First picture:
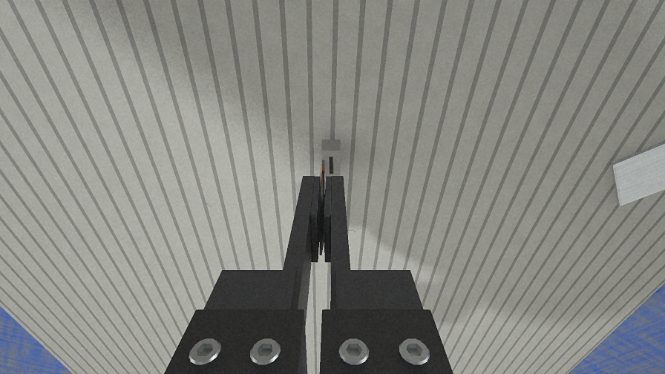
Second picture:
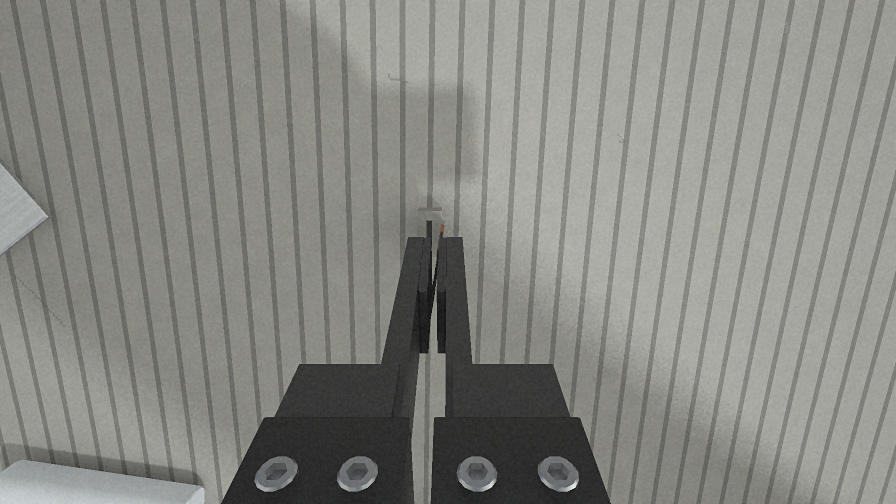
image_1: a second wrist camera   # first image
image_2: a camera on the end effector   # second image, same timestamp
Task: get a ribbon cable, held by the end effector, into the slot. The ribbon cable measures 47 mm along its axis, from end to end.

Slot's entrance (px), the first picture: (331, 165)
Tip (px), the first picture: (321, 168)
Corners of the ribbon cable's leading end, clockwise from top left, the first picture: (322, 159), (324, 160), (321, 177), (319, 176)
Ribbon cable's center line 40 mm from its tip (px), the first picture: (322, 227)
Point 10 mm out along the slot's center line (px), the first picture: (330, 180)
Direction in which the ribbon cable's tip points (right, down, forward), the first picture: [-0.03, -0.47, 0.88]
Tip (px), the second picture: (441, 232)
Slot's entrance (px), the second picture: (429, 234)
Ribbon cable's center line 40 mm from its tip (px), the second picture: (432, 296)
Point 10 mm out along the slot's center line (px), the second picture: (427, 241)
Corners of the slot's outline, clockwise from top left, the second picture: (426, 221), (431, 221), (432, 247), (427, 247)
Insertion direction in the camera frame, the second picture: [0.00, -0.23, 0.97]
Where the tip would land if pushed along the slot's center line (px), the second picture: (441, 231)
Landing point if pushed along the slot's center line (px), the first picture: (322, 167)
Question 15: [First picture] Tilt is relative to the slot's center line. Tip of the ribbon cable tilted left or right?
Left
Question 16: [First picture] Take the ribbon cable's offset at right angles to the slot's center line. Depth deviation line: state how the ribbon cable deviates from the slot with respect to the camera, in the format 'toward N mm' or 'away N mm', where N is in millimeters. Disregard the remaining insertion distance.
away 1 mm
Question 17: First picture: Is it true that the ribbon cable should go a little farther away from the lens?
No
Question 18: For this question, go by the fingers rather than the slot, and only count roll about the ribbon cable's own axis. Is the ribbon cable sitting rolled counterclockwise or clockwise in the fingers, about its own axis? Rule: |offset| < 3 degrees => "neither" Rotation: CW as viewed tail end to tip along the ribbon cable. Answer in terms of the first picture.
Clockwise
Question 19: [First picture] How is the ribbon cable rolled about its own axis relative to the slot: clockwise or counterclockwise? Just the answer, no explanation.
Clockwise
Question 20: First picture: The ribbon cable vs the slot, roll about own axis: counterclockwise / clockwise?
Clockwise
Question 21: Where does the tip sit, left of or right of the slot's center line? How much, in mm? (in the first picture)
Left, 4 mm
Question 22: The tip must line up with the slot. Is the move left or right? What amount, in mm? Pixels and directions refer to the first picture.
Right, 4 mm
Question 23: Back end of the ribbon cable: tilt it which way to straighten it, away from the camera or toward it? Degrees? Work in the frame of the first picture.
Away from the camera, 9°
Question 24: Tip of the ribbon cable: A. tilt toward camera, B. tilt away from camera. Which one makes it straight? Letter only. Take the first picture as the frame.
A
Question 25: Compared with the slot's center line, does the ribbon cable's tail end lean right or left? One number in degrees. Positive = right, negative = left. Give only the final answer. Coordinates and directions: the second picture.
-2
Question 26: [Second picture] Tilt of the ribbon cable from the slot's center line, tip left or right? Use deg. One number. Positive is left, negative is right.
-2
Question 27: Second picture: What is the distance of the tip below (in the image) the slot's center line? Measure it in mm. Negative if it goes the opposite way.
-1
